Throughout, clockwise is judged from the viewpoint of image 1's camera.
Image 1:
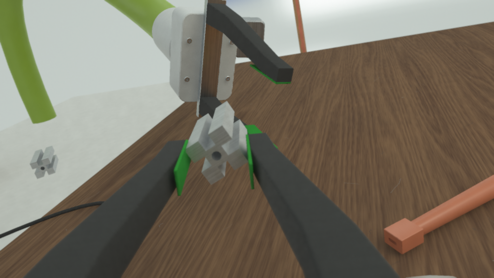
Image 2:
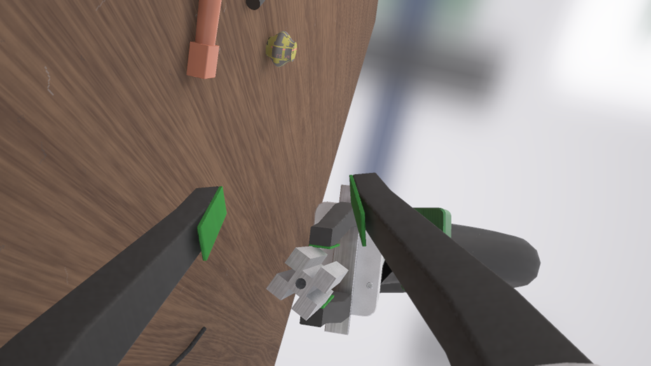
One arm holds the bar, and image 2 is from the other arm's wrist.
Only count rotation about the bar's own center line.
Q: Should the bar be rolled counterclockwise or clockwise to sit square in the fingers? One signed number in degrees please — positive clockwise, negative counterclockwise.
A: 29
